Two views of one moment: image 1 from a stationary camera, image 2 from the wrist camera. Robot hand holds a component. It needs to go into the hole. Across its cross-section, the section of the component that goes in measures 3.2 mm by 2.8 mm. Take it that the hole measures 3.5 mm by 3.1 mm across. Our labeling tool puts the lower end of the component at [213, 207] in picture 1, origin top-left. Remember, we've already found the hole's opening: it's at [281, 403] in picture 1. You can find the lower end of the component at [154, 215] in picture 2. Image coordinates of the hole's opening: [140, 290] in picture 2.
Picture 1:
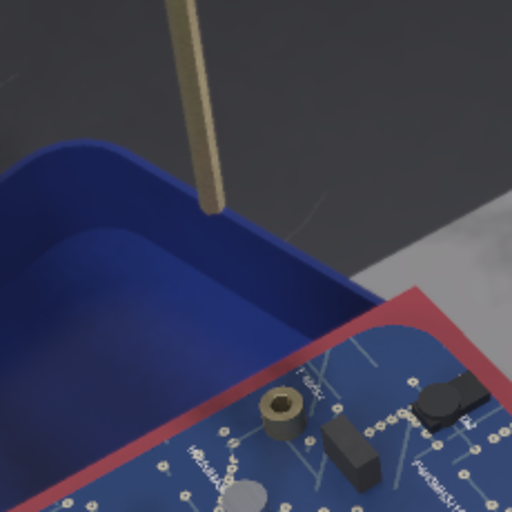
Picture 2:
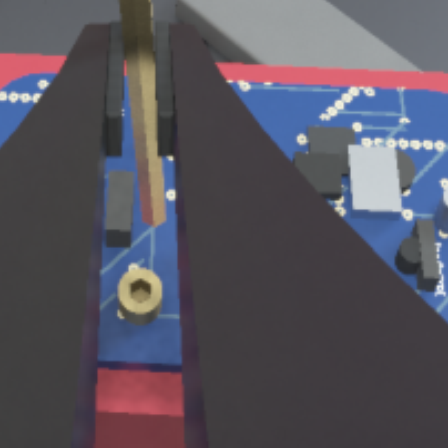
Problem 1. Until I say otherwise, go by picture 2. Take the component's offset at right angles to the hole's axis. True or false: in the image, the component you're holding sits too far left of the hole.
False

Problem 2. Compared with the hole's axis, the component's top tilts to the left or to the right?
left

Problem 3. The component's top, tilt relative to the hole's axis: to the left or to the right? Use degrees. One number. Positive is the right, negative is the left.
-3

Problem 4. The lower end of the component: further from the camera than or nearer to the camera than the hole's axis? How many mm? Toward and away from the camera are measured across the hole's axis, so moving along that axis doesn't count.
nearer, 5.2 mm

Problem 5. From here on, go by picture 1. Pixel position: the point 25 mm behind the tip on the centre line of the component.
[186, 43]

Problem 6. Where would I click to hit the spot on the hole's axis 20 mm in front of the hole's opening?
[263, 312]

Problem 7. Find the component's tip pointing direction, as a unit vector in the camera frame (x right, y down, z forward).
[0.04, 0.59, 0.80]

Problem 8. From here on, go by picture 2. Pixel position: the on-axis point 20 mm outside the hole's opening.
[140, 232]

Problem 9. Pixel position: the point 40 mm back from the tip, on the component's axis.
[137, 30]

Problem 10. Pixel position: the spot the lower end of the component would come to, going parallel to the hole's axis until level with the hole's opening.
[151, 327]

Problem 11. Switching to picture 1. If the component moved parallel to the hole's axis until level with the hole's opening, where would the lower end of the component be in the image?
[252, 388]

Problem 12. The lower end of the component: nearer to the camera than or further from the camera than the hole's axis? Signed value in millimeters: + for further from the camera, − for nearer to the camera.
+4.0
